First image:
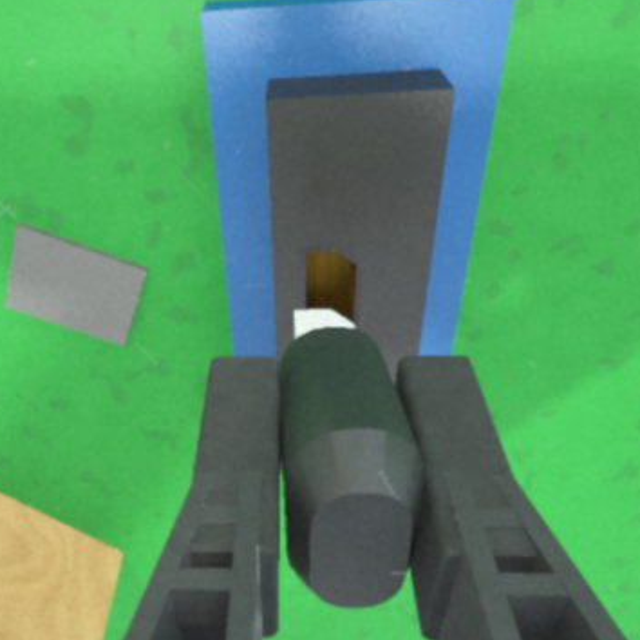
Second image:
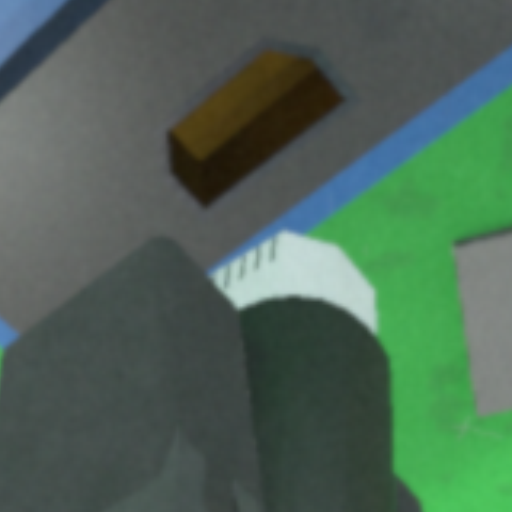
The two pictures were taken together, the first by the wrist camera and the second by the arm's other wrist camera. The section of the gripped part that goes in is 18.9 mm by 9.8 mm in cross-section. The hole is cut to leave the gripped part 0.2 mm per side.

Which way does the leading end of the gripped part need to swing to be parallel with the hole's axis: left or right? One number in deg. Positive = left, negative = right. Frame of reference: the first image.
-3
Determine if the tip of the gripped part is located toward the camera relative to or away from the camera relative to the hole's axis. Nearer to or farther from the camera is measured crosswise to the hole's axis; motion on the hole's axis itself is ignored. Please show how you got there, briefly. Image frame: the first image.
The first image: leading end at (322, 361), hole at (330, 294)
The second image: leading end at (255, 302), hole at (244, 125)
Let g be the gap along the axis, d the offset away from the first image's camera, and s the offset to the right in the first image
s ≈ -2.4 mm
In the first image it looks 10.9 mm out along the axis: 0.51 g + 0.86 d + 0.02 s = 10.9
In the second image it looks 15.7 mm out along the axis: 0.43 g - 0.5 d - 0.75 s = 15.7
Solving: g = 27.9 mm, d = -3.8 mm
Answer: toward
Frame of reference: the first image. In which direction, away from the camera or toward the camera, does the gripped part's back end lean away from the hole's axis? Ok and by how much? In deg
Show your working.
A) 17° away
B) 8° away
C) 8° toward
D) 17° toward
If it were straight, the gripped part would be seen about 36° from end-on
It's seen about 28° from end-on
Its back end leans 36 - 28 = 8° toward the camera, so its leading end points away from the camera
Answer: C
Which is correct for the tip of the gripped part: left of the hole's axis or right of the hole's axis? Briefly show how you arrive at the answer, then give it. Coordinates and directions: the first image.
Leading end at (322, 361), hole at (330, 294)
Gap along the axis ≈ 28.1 mm
Pushed straight in, it lands at (317, 280)
Its miss has a component of 11.9 px left
Scale that way ≈ 4.9 px/mm
Offset = 11.9 / 4.9 = 2.4 mm
Answer: left
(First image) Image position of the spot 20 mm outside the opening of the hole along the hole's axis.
(335, 350)
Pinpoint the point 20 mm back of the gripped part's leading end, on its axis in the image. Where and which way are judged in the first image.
(335, 425)
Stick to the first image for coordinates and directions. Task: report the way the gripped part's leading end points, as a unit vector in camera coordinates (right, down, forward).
[0.02, -0.52, 0.85]
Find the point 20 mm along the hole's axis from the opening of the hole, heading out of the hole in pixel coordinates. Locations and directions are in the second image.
(260, 216)
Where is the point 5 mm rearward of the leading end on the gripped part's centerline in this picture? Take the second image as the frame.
(251, 336)
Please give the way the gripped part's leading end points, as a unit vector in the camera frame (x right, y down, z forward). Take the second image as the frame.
[0.19, -0.70, 0.69]
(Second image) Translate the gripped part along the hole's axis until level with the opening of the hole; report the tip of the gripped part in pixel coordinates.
(234, 162)
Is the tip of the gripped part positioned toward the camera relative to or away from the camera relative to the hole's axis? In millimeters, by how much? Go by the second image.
4.2 mm away
